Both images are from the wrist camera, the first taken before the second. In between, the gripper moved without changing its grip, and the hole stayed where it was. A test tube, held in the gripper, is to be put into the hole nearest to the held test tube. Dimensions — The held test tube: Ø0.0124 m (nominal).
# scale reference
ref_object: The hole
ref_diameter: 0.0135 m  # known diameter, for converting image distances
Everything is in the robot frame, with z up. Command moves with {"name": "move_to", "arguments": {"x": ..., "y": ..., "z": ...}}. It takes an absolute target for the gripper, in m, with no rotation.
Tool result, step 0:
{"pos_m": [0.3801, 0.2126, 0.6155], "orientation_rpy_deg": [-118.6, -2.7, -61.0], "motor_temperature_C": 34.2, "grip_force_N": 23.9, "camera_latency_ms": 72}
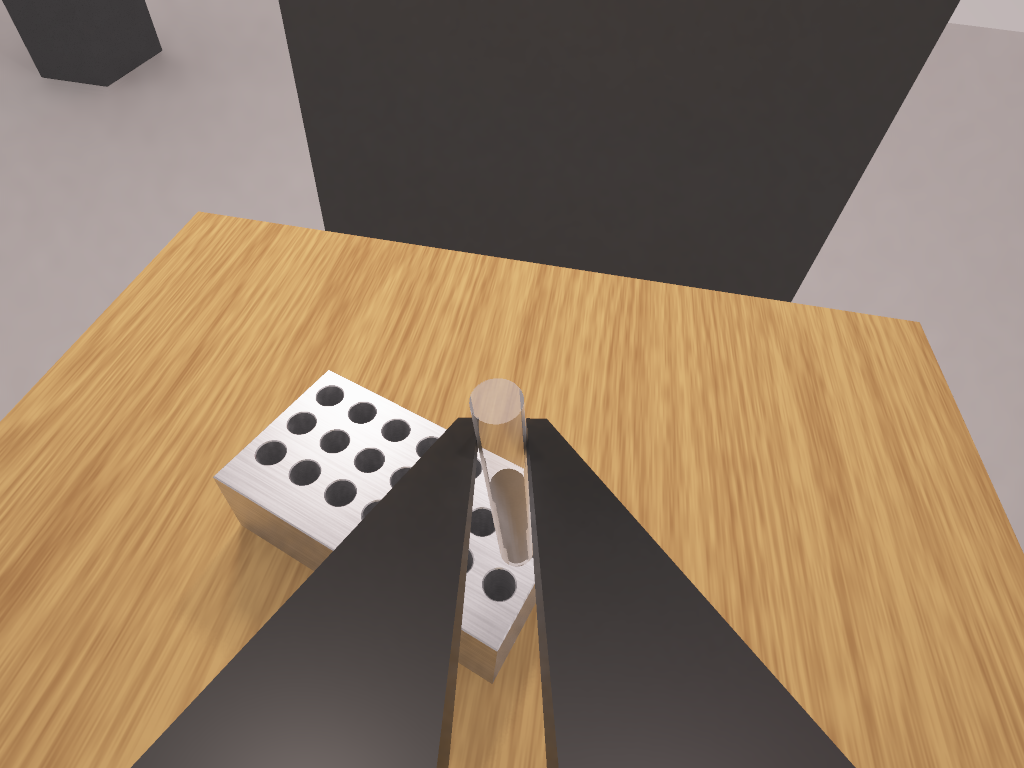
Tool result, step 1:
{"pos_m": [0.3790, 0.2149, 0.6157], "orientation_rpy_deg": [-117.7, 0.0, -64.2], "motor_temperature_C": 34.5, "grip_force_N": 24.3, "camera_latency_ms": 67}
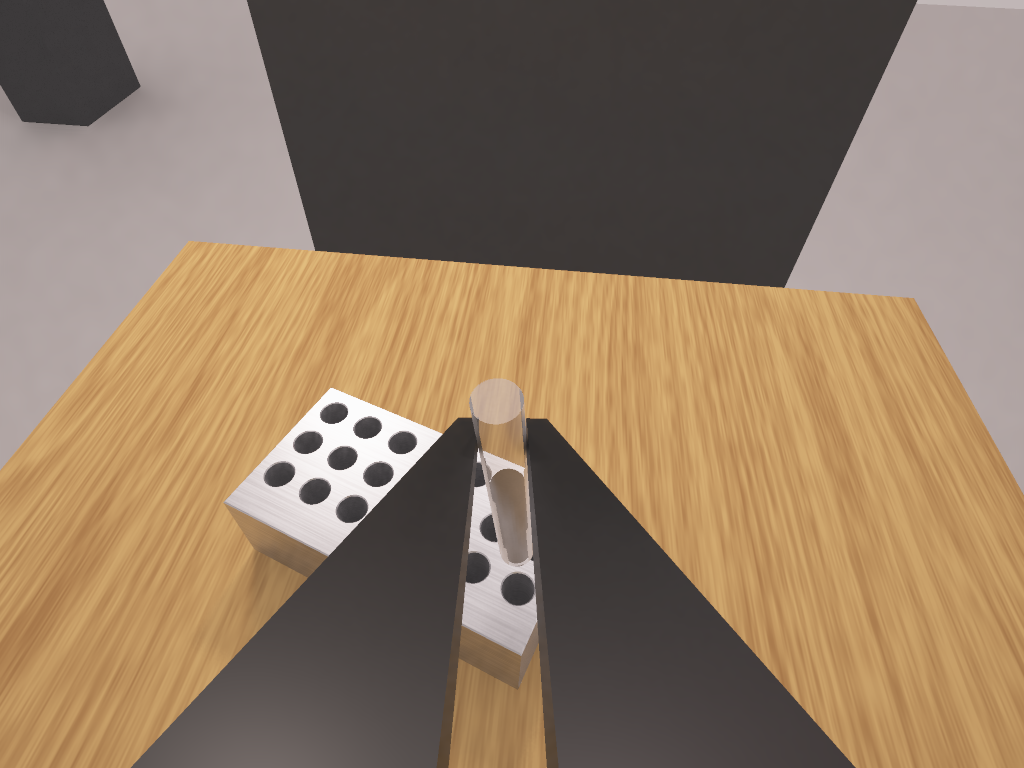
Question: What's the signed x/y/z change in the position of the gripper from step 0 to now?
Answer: [-0.0011, 0.0023, 0.0002]
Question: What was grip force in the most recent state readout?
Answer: 24.3 N
